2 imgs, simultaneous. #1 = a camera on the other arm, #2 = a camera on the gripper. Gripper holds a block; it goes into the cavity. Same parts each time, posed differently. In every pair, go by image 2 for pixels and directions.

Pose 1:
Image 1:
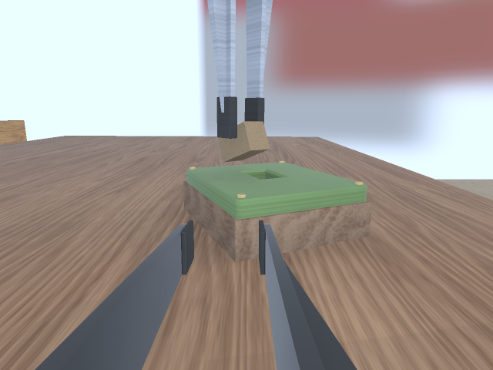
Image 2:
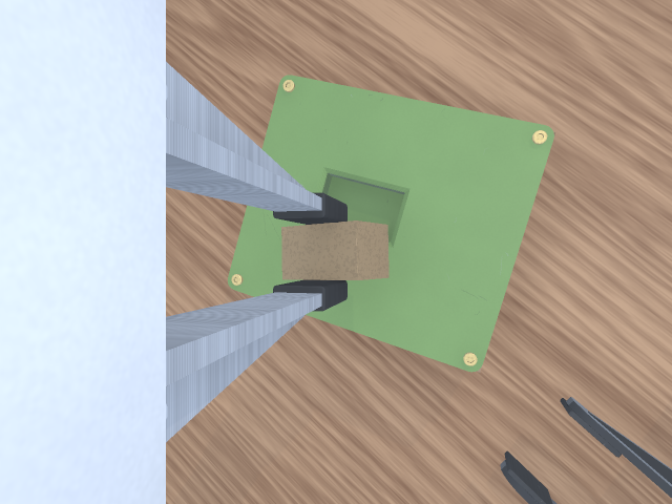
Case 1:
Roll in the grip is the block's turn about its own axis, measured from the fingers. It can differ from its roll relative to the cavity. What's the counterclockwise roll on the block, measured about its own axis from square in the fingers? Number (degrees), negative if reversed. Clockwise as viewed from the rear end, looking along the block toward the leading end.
+2
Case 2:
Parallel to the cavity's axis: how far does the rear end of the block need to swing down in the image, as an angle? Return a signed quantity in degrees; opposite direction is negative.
+1
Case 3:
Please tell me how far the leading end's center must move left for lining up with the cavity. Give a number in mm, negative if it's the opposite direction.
+0.8
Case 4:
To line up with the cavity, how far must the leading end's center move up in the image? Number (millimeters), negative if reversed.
+21.1
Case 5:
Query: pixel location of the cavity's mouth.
(357, 206)

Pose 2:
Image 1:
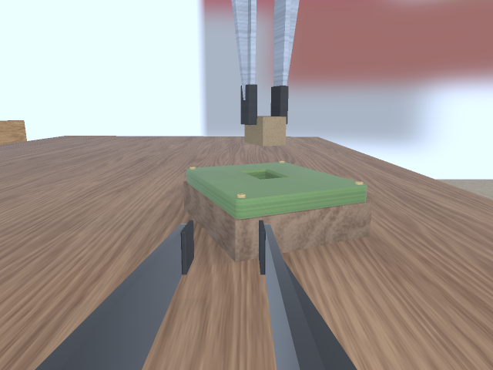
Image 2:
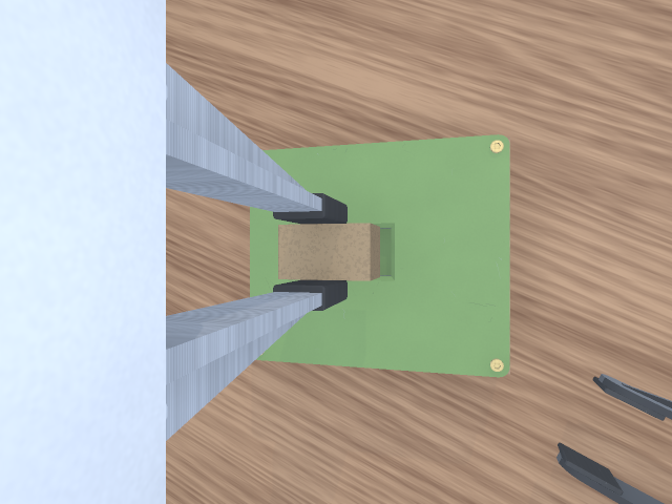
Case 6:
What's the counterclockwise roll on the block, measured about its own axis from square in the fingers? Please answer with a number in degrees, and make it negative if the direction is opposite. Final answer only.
0
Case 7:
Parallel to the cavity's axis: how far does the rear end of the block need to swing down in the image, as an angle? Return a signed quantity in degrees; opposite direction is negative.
0
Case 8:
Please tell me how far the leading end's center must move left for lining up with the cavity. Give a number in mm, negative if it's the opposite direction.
0.0
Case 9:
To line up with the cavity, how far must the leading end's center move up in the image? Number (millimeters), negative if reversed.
0.0
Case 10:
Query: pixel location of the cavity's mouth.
(351, 251)

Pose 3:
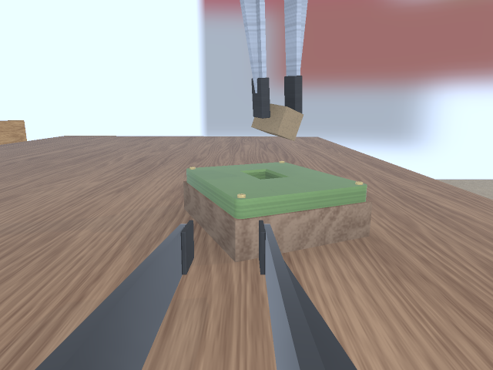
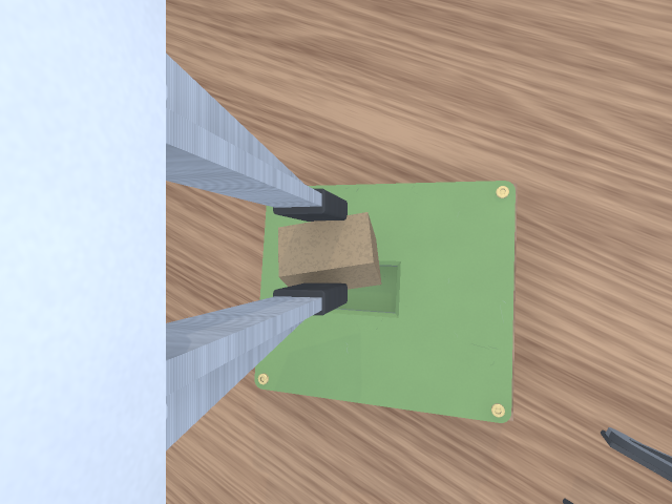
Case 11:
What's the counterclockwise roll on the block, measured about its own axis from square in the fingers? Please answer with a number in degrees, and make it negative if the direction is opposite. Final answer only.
+10
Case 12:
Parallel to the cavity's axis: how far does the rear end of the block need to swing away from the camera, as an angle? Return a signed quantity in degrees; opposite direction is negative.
+2
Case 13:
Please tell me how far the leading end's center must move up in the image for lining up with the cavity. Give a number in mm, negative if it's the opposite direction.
-7.8
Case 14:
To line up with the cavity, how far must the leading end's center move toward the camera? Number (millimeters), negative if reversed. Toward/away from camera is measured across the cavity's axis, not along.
+0.9
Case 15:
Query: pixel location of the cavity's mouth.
(357, 287)
